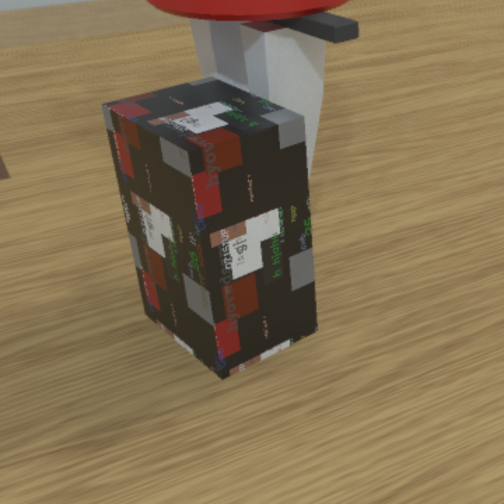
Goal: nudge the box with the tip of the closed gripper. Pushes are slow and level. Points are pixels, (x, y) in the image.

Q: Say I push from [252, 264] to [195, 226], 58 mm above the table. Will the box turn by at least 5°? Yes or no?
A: Yes
